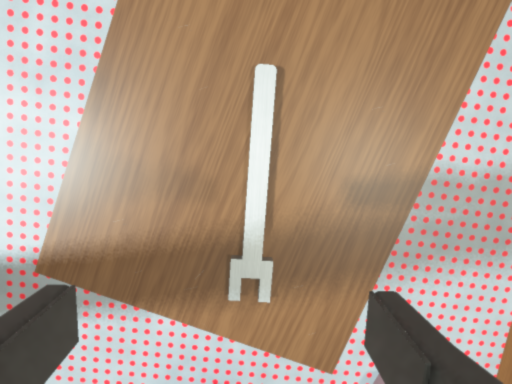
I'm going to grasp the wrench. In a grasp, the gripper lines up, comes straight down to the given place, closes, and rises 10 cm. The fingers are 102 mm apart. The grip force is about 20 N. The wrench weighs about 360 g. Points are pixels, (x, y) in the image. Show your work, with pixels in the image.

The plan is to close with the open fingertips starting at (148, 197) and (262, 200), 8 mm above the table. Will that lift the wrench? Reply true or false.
Way in: a finger hits the wrench at (263, 190).
Answer: false
